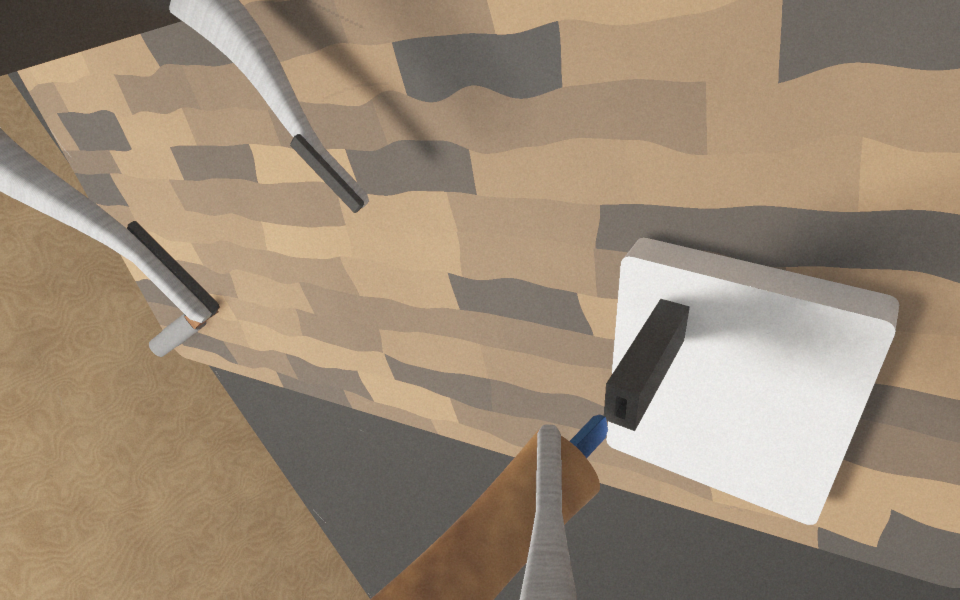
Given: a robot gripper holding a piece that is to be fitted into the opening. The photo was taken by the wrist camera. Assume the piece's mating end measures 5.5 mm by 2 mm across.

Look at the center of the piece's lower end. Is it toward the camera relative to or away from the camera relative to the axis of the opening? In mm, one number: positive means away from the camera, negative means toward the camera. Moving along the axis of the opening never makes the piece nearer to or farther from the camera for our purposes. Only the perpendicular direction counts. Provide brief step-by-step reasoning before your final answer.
Leading end at (604, 422), opening at (620, 407)
Gap along the axis ≈ 5.2 mm
Pushed straight in, it lands at (614, 405)
Its miss has a component of 1.5 px away from the camera
Scale that way ≈ 3.27 px/mm
Offset = 1.5 / 3.27 = 0.5 mm
Final answer: 0.5
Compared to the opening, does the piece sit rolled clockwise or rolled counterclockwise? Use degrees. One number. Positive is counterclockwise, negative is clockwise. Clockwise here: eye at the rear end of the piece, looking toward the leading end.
10
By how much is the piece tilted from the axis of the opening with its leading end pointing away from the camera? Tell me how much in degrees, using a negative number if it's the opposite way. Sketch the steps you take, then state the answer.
If it were straight, the piece would be seen about 50° from end-on
It's seen about 62° from end-on
Its rear end leans 62 - 50 = 12° away from the camera, so its leading end points toward the camera
Final answer: -12
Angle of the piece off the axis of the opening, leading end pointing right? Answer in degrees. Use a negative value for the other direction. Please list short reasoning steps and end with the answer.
Leading end at (604, 422)
30 mm back along its center line: (501, 530)
If it were straight, that would be at (533, 539)
The difference has a component of 32.9 px left
At about 5.95 px/mm, that's 32.9 / 5.95 = 5.5 mm
Its rear end leans asin(5.5 / 30) = 11° that way, so its leading end points right
Final answer: 11
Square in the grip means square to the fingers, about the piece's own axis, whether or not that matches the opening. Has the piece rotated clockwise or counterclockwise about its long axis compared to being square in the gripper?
Counterclockwise
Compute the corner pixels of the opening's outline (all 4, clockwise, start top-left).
(616, 395), (627, 399), (625, 419), (614, 415)
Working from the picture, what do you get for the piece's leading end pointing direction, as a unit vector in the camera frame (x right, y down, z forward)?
[0.69, -0.55, 0.47]
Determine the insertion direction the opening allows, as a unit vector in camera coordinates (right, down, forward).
[0.51, -0.53, 0.68]
